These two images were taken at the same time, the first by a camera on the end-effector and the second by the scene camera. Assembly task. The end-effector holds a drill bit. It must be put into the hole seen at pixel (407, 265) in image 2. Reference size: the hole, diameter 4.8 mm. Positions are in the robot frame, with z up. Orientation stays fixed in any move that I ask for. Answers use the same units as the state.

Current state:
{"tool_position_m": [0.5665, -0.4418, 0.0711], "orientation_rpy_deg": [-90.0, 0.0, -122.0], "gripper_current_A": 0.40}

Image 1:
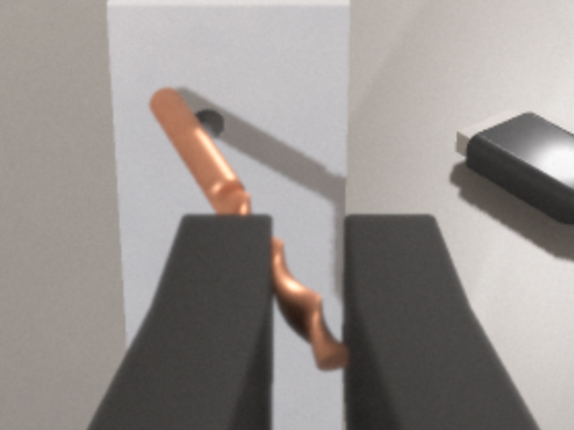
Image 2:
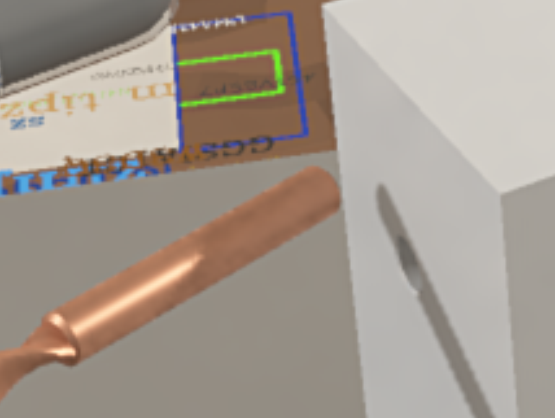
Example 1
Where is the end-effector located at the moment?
[0.5665, -0.4418, 0.0711]
